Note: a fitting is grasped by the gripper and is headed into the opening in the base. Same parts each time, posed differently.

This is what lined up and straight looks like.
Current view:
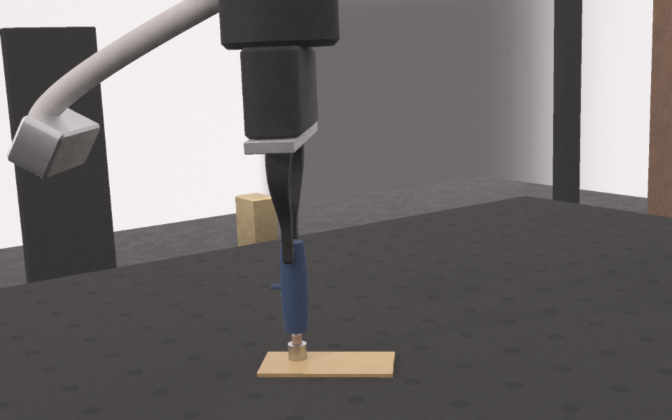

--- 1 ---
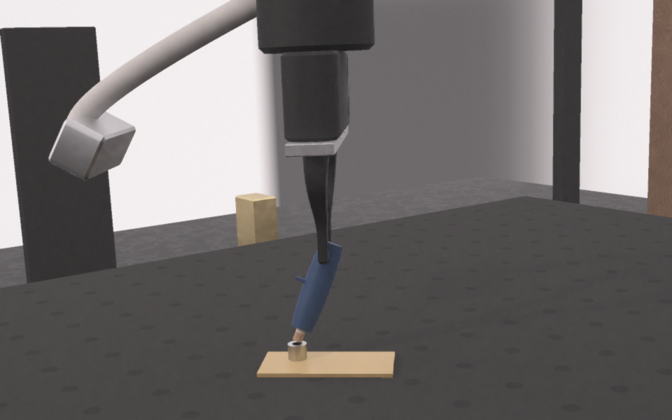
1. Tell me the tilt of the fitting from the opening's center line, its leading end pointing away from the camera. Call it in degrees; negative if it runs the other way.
-8
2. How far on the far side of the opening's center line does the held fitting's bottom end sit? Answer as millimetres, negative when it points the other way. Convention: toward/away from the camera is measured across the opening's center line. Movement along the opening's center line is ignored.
1.2
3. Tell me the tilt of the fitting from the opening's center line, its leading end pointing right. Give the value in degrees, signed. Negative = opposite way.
-23
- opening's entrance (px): (297, 343)
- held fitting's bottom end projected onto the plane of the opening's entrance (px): (297, 342)

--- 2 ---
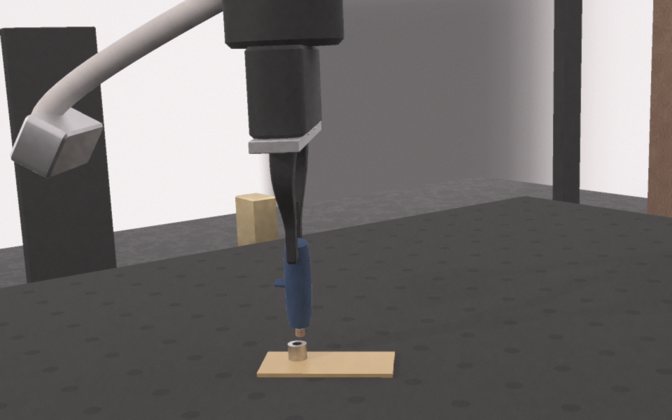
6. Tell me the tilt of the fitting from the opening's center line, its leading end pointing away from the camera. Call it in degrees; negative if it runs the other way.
13
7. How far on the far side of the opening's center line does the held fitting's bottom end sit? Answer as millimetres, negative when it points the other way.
9.6
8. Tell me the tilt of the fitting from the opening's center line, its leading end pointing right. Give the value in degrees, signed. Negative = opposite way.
0
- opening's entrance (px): (297, 343)
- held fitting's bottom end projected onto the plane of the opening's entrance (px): (300, 337)

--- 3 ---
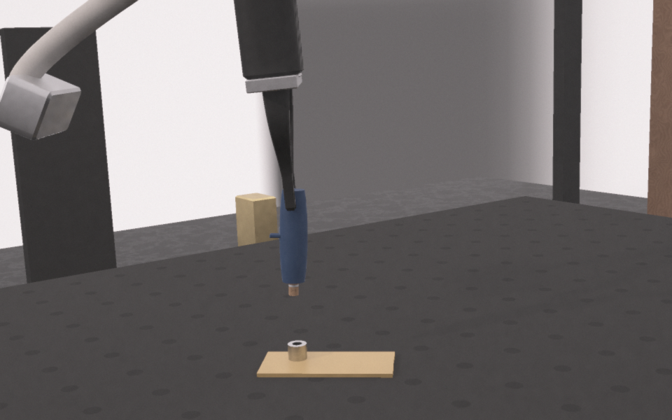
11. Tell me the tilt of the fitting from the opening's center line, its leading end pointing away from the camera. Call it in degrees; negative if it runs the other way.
-2
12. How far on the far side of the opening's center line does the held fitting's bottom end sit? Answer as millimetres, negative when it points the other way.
-3.0
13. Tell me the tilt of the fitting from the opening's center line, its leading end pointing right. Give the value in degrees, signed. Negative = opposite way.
-3
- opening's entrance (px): (297, 343)
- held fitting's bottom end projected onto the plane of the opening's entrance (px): (296, 345)

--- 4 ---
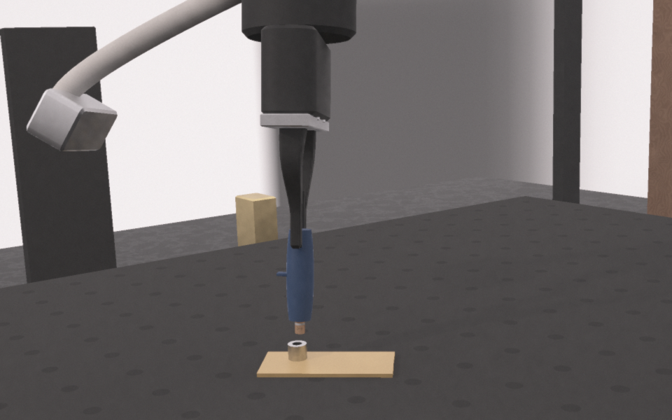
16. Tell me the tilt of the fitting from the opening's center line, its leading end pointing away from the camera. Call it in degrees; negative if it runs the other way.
-6
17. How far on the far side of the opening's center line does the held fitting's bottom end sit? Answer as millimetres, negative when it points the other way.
-0.1
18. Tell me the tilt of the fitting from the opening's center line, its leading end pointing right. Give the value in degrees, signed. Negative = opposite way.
-3
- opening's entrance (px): (297, 343)
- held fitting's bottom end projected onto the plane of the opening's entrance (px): (300, 343)

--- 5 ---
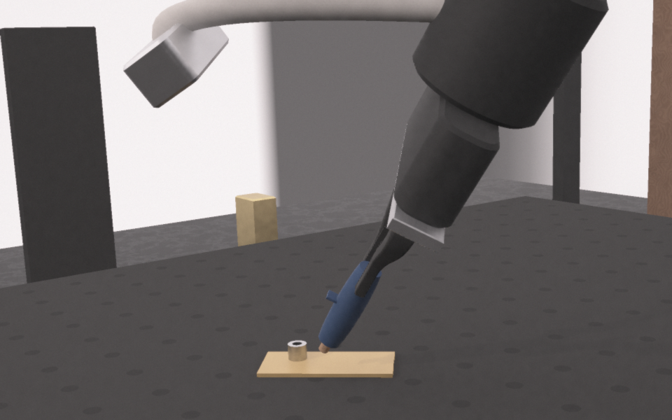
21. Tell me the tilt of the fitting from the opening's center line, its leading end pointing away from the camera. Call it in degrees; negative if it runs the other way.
22
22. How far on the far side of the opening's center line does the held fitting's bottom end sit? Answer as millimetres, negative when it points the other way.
-20.5
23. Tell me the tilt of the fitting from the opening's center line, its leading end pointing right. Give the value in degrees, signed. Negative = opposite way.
-26
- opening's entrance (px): (297, 343)
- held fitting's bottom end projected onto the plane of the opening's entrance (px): (323, 355)

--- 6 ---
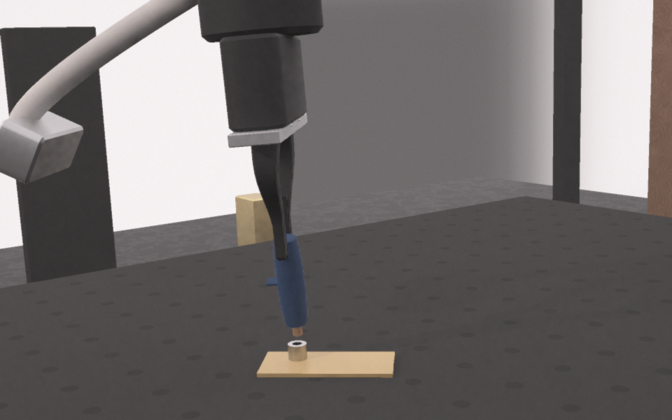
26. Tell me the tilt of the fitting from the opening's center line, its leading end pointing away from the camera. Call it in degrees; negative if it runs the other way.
11
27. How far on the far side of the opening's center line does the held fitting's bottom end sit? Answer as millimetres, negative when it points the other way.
-3.8
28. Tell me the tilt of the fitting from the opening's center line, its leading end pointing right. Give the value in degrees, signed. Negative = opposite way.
4
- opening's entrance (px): (297, 343)
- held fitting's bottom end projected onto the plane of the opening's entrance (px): (298, 345)

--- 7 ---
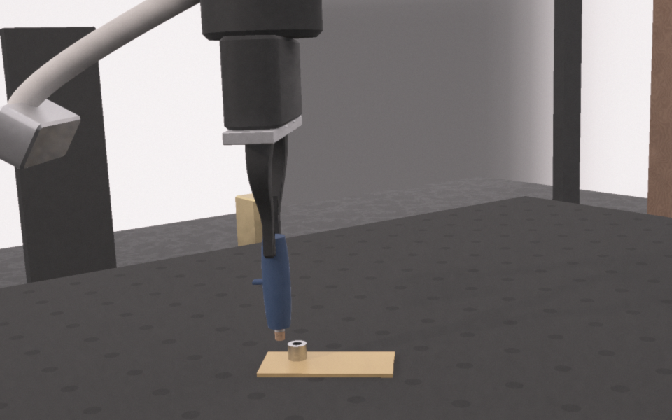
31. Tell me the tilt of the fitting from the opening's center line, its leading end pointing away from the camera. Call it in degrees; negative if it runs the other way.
1
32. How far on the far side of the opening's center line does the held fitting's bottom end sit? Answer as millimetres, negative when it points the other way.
-6.0
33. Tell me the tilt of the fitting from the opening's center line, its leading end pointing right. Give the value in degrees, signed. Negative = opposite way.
1
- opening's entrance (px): (297, 343)
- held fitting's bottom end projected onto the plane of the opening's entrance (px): (280, 348)
